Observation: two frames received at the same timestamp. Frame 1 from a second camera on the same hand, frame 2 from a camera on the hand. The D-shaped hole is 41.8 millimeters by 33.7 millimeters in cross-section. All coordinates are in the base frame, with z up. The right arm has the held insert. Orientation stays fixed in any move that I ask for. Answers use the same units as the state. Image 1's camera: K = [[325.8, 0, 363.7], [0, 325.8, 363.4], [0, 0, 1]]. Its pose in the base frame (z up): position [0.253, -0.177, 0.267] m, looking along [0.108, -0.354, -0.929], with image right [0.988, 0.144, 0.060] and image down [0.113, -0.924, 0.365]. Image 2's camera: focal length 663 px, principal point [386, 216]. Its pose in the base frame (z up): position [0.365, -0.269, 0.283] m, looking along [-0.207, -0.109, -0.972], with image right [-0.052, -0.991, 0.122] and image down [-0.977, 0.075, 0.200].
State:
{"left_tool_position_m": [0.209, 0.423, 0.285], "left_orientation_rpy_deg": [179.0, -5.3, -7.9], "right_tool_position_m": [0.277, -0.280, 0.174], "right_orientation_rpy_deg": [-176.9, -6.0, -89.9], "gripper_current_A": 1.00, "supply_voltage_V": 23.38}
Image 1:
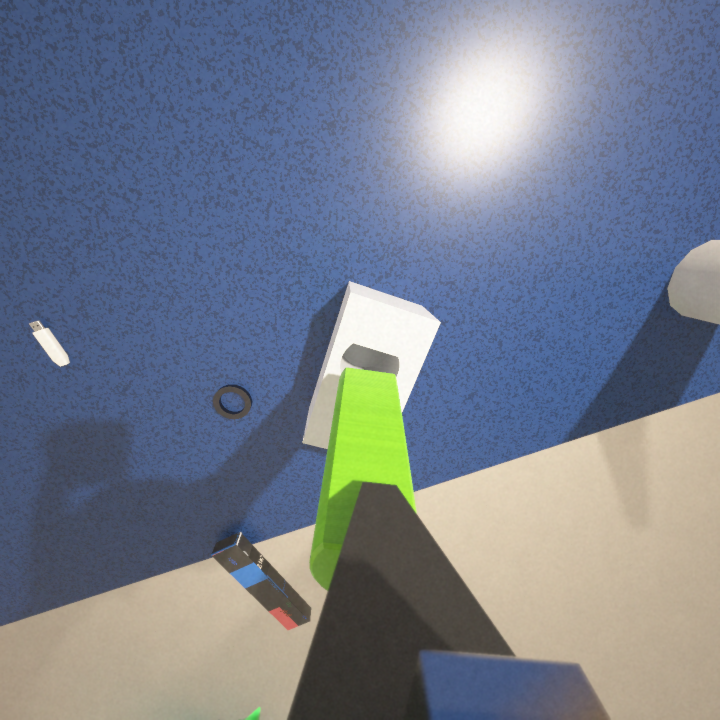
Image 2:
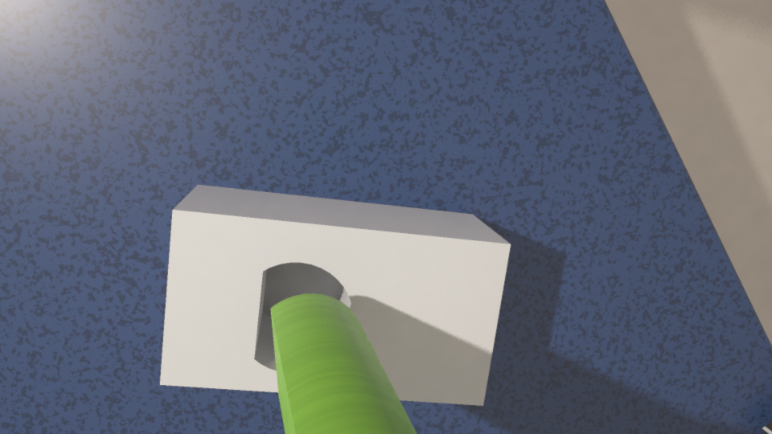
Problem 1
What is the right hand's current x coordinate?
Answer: 0.277 m
